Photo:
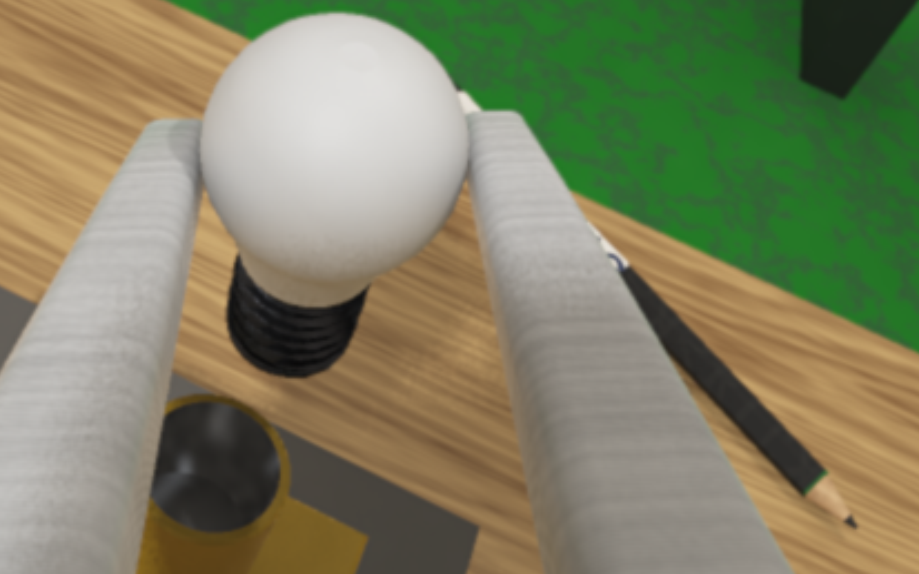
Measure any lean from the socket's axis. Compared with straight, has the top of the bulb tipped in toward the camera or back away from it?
It has tipped 7 degrees in toward the camera.
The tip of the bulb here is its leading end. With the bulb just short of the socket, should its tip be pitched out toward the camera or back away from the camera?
Out toward the camera
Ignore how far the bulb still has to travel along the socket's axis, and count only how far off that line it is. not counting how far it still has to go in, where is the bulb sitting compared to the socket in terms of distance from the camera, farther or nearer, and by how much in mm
farther, 16.1 mm
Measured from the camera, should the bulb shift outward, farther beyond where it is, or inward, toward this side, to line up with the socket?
Inward
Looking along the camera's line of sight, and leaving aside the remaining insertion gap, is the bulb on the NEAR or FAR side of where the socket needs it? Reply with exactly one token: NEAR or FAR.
FAR
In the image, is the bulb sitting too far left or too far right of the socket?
Right
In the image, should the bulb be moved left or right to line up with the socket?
Left
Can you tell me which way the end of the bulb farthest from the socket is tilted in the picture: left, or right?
Left
